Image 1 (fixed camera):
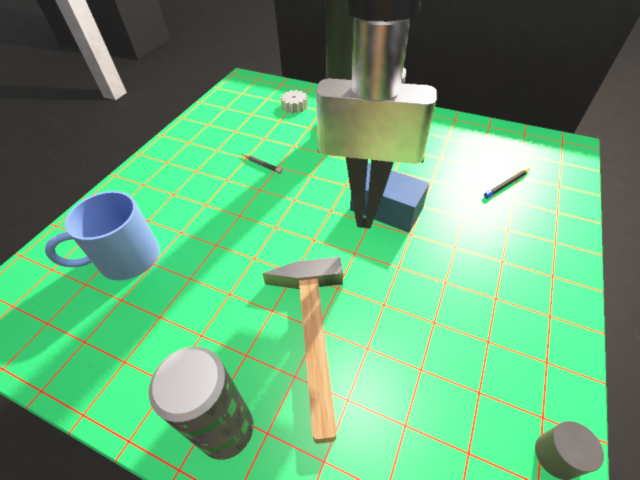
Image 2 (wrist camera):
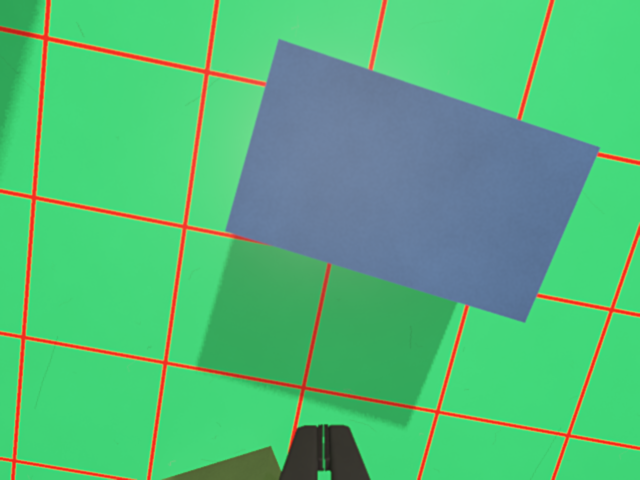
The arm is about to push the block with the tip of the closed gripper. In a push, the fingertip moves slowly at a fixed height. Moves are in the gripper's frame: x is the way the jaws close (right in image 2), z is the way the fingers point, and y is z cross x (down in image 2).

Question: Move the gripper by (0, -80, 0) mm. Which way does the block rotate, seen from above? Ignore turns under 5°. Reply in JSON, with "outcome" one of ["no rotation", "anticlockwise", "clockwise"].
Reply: {"outcome": "clockwise"}

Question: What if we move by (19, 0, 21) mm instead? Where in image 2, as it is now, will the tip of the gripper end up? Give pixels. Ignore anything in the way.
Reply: (372, 393)
